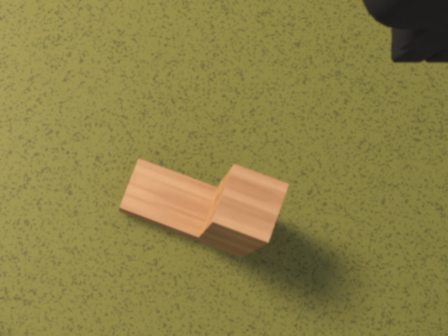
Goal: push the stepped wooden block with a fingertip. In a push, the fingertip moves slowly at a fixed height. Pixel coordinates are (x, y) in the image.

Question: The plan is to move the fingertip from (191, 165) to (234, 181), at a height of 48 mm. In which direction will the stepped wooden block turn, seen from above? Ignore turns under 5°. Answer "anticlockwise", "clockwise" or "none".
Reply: clockwise

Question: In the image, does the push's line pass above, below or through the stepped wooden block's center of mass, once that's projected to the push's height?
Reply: Above it

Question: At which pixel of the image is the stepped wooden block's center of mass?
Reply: (219, 210)

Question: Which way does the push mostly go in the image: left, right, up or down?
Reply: right
